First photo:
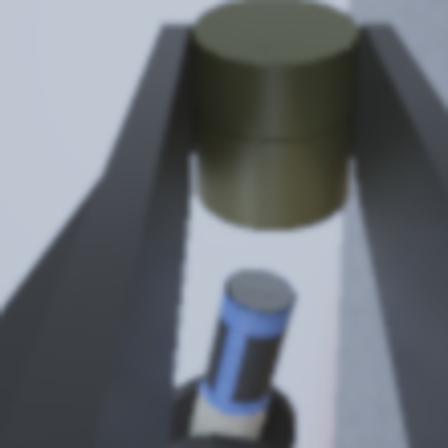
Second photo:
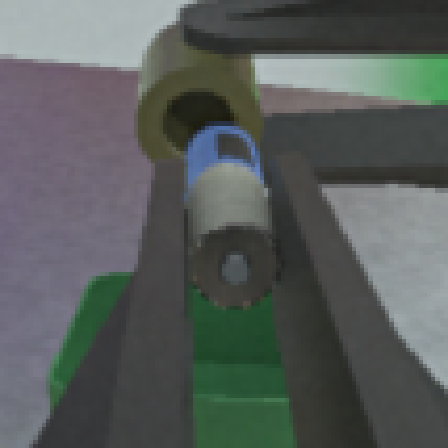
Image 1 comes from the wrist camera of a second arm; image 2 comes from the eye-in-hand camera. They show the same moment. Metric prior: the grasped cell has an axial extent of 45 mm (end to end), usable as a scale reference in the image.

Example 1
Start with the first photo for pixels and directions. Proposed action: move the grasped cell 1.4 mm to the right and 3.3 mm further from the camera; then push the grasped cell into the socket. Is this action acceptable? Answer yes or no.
No. Tilt the grasped cell's back end 10.4 degrees to the right, pivoting on its tip. Then make that move, and push it straight in.
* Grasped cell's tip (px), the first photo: (261, 289)
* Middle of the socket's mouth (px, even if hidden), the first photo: (273, 187)
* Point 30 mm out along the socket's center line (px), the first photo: (269, 350)
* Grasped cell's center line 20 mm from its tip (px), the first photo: (236, 387)
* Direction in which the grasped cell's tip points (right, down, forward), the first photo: [0.18, -0.89, -0.42]
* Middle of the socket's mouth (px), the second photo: (199, 125)
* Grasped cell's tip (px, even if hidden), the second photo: (221, 158)
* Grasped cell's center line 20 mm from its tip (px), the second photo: (226, 199)
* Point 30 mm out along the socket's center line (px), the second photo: (201, 214)
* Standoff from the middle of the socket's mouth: 15.2 mm
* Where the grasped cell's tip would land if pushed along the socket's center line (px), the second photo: (218, 116)
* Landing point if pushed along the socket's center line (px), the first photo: (262, 201)
